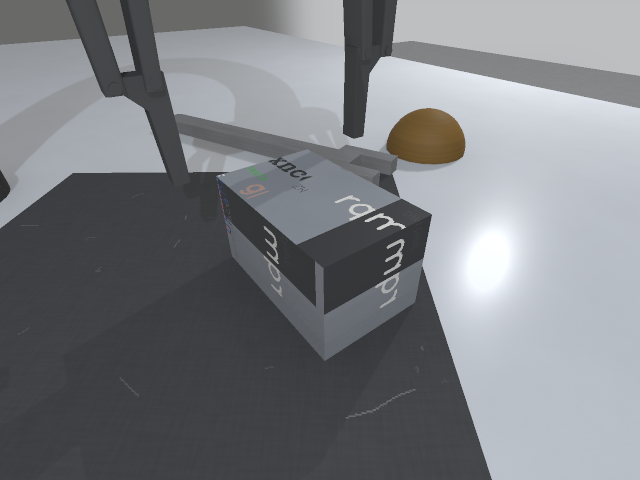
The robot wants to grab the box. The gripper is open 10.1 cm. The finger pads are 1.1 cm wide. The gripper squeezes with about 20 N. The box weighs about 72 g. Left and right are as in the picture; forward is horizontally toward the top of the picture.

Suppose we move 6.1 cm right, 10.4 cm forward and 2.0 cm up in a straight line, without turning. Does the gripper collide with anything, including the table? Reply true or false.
false
